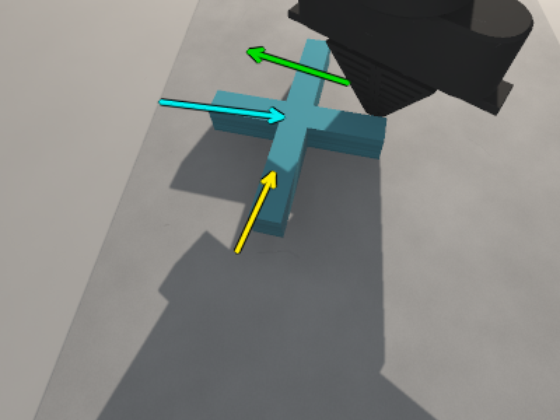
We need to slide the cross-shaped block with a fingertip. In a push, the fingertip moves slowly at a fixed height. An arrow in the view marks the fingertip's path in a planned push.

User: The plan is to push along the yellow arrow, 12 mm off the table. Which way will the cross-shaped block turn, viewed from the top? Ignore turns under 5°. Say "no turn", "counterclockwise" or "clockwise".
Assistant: no turn

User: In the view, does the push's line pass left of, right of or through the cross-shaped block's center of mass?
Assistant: Through it

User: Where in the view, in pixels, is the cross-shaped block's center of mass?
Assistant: (296, 124)

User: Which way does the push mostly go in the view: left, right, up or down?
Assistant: up
